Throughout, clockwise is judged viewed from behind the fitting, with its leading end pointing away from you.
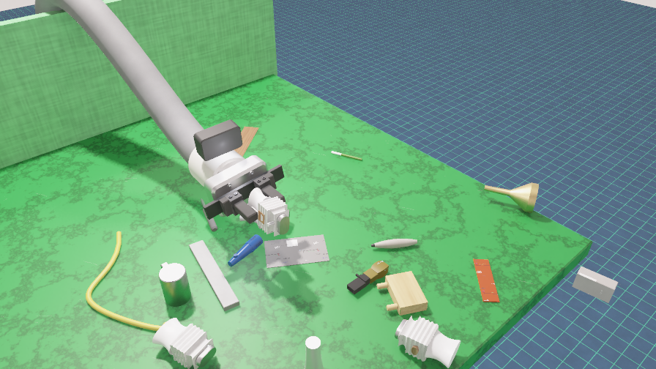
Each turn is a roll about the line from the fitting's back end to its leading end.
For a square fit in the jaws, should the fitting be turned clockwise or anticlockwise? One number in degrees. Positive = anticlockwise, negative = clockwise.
-16
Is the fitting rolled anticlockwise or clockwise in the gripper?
anticlockwise
